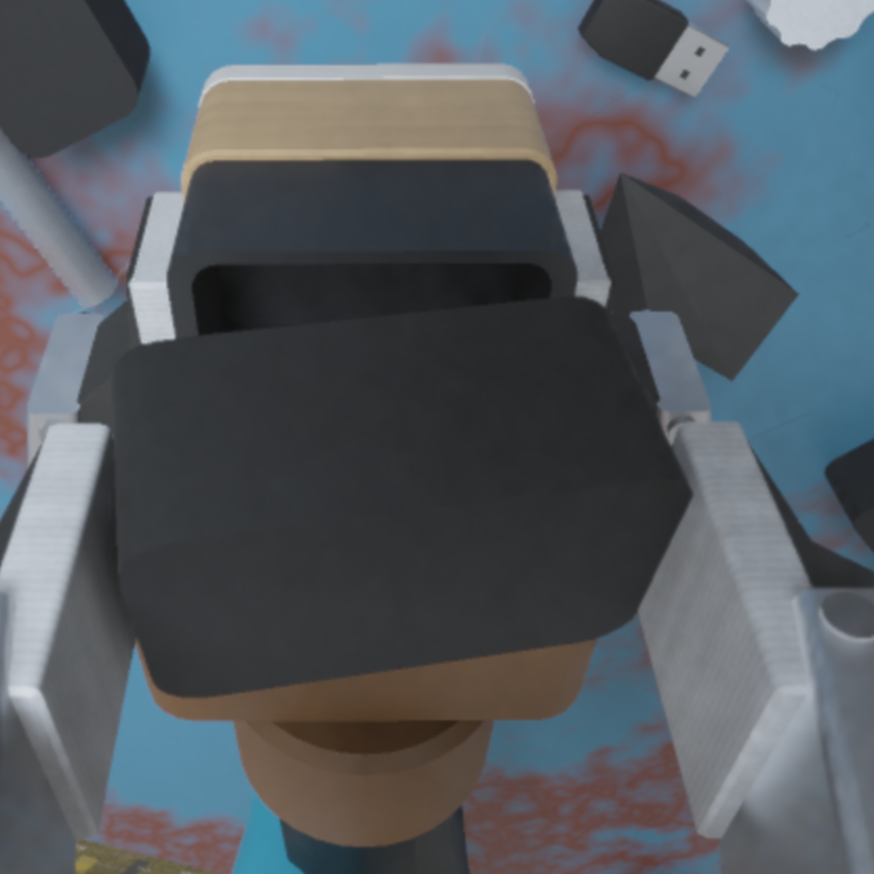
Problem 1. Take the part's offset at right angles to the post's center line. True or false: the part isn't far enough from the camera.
True
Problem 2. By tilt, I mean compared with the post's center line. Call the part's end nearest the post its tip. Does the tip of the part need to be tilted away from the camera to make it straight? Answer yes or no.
yes
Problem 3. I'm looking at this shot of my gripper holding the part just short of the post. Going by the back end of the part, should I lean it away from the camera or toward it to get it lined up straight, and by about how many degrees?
Toward the camera, 9°
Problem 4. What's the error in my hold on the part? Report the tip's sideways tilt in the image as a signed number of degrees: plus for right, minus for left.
-9°
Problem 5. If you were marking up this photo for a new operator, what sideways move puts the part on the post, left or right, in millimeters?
Right, 1.0 mm
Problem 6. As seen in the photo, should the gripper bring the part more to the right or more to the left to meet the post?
It should bring it more to the right.
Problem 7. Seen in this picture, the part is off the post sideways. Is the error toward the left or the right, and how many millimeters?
Toward the left, 1.0 mm
